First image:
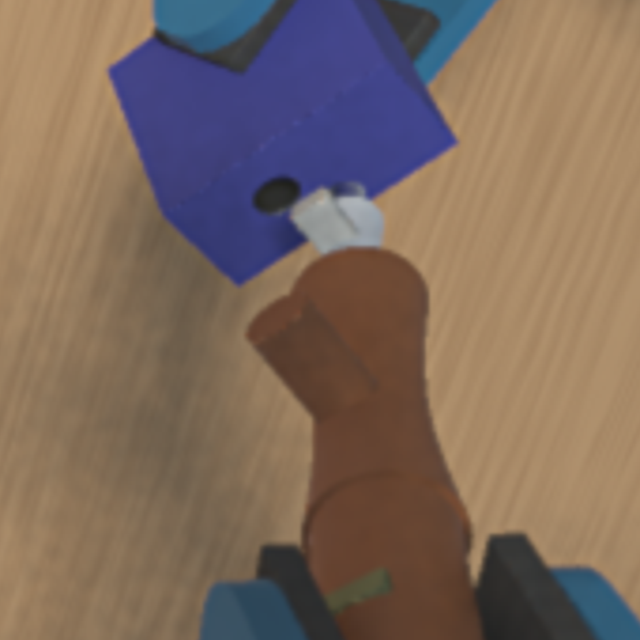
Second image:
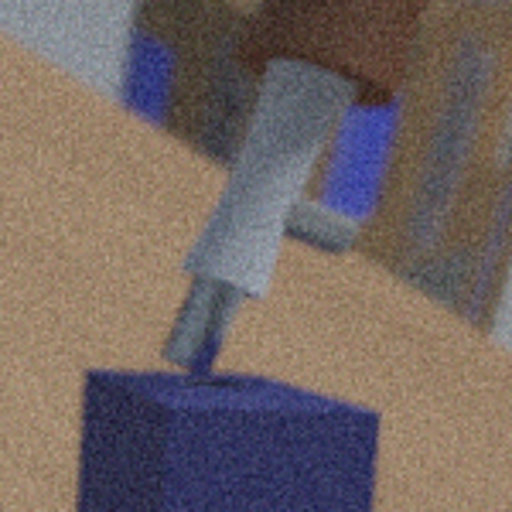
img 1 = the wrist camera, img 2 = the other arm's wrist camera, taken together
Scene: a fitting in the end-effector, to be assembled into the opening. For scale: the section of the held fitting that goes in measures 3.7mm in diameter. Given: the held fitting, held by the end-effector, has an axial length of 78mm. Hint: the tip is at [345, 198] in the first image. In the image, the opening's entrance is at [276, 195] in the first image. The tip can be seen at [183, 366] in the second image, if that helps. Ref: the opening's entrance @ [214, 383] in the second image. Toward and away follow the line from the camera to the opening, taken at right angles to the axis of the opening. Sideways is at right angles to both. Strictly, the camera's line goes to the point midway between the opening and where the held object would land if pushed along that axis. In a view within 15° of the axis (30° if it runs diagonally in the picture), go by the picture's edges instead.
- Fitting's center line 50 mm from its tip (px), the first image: [379, 491]
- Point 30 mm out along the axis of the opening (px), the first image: [379, 422]
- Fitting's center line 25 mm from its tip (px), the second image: [335, 27]
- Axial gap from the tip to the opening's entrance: 2 mm
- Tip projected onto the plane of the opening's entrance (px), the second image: [181, 389]
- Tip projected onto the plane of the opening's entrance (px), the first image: [339, 187]
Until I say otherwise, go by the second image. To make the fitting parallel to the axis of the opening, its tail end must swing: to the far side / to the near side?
Near side
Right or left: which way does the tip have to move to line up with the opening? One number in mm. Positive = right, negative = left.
2
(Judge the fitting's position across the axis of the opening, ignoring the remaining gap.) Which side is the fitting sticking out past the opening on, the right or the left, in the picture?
left
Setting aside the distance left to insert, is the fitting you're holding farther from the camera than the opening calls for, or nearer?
Nearer
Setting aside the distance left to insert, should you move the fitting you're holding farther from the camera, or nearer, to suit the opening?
Farther
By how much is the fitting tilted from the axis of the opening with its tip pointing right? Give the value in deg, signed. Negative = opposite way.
-19
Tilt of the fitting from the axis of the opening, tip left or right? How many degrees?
Left, 19°
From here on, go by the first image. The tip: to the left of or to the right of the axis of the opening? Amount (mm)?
Right, 5 mm
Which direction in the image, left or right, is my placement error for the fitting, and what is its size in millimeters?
Right, 5 mm
